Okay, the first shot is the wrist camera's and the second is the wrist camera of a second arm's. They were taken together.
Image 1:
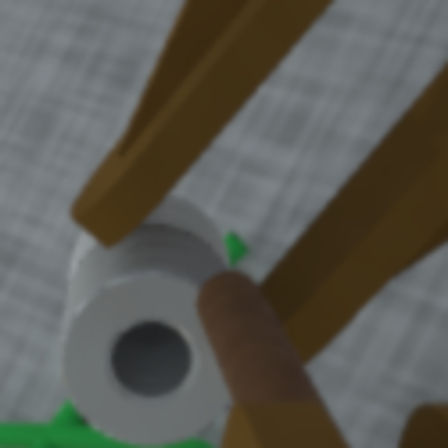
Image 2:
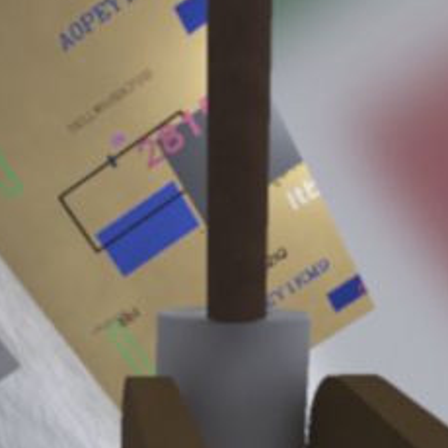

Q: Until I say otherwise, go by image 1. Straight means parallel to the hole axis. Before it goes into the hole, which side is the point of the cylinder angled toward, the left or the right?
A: It's angled toward the left.
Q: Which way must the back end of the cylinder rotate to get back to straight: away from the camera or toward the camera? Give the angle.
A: Away from the camera, 2°
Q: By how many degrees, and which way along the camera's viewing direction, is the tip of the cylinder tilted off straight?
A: 2° away from the camera
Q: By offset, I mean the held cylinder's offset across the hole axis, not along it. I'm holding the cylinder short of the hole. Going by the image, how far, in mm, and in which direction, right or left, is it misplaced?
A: 8.0 mm, right
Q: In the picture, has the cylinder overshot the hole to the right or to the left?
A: It has overshot to the right.
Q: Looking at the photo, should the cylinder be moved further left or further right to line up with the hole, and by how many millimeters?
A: Further left, 8.0 mm
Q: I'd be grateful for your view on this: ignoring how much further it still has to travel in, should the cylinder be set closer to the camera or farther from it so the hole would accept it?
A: farther
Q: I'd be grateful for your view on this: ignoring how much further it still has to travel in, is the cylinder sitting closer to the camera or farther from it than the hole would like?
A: closer
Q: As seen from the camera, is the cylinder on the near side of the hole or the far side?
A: near
